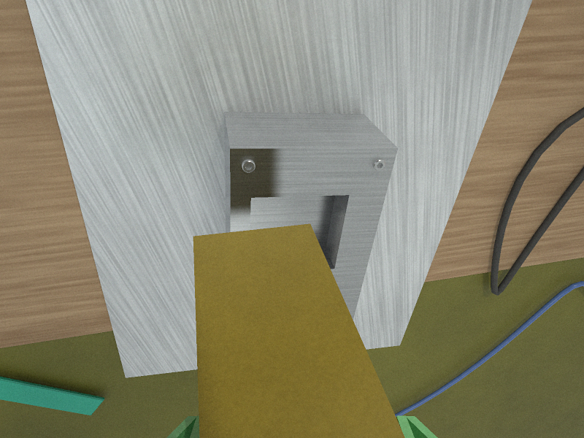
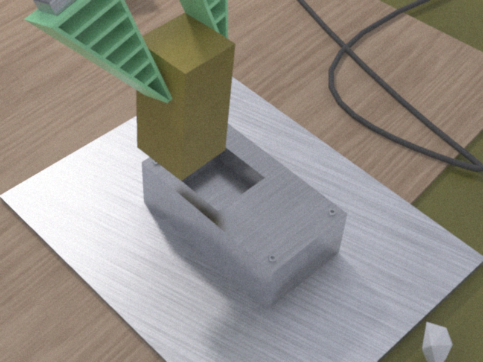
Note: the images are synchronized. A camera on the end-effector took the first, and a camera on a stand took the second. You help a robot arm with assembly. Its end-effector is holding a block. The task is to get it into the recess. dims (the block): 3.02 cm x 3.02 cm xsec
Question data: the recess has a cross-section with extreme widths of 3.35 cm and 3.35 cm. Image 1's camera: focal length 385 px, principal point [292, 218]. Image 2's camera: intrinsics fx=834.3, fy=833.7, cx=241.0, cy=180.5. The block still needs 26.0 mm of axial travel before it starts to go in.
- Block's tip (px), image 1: [254, 272]
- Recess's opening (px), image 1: [296, 236]
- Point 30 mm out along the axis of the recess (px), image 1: [317, 298]
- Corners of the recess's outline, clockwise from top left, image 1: [251, 197], [349, 194], [334, 268], [248, 274]
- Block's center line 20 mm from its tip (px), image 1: [266, 329]
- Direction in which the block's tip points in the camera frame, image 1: [-0.22, -0.58, 0.79]
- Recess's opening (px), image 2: [219, 175]
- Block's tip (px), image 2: [181, 148]
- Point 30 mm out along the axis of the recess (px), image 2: [220, 134]
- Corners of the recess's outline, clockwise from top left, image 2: [172, 173], [220, 143], [265, 177], [217, 211]
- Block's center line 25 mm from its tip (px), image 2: [182, 110]
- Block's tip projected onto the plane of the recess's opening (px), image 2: [181, 184]
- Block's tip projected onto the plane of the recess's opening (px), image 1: [245, 219]
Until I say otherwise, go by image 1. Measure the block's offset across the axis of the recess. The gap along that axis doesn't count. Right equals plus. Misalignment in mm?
-15.6 mm
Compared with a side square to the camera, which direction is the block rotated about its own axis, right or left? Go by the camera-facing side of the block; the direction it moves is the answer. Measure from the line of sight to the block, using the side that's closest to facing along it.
Right
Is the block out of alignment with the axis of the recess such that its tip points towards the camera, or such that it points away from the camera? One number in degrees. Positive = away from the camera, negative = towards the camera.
-1
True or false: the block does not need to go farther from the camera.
False
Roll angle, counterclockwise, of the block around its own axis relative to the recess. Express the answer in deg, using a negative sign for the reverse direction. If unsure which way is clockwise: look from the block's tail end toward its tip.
3
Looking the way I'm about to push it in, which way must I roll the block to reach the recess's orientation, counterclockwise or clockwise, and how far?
Clockwise, 3°.
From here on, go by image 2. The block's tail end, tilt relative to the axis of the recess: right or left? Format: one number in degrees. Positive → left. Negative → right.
-2
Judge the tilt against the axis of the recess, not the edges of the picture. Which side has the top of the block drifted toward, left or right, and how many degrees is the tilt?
Right, 2°
